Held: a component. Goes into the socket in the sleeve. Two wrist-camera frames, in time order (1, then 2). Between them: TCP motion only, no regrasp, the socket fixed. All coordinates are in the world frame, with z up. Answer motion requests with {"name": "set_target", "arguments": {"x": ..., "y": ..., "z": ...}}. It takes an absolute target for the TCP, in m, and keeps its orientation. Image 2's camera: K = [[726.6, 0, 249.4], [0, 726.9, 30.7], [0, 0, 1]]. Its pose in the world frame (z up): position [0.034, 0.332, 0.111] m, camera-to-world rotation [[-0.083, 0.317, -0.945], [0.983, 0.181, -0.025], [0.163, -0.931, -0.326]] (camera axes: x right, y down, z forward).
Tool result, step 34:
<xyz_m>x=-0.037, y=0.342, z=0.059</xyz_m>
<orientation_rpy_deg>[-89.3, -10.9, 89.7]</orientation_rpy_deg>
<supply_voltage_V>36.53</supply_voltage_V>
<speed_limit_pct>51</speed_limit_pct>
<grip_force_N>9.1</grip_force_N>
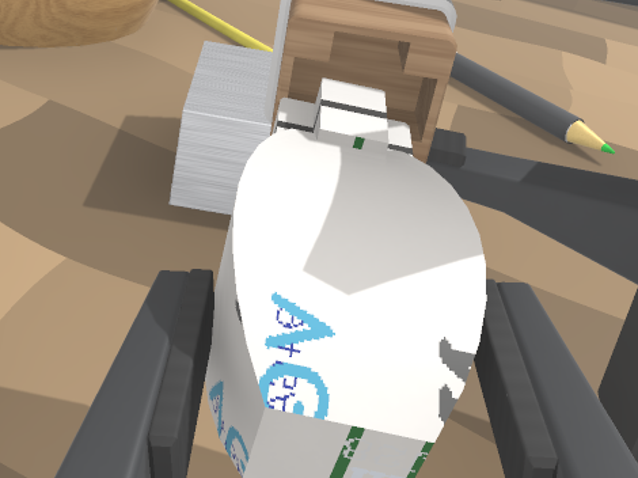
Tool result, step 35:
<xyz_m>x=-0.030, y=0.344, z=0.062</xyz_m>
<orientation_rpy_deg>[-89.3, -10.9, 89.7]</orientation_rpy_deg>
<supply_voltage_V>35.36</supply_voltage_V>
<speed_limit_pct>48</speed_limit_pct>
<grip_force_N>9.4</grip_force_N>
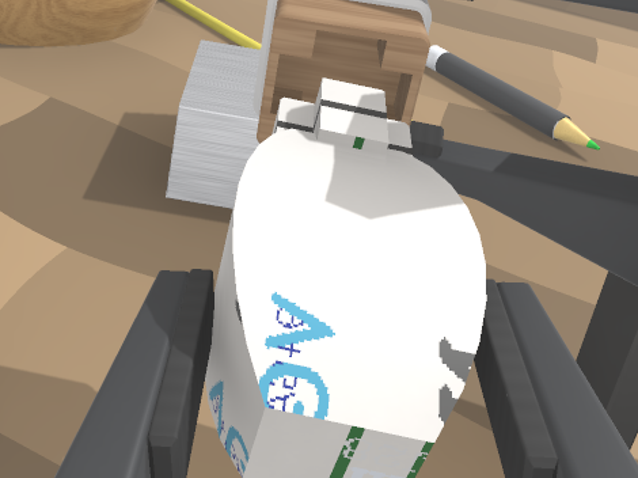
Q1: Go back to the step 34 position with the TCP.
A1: {"name": "set_target", "arguments": {"x": -0.037, "y": 0.342, "z": 0.059}}
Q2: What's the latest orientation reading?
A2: [-89.3, -10.9, 89.7]
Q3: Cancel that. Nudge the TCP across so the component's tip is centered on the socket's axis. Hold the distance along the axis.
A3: {"name": "set_target", "arguments": {"x": -0.030, "y": 0.344, "z": 0.064}}
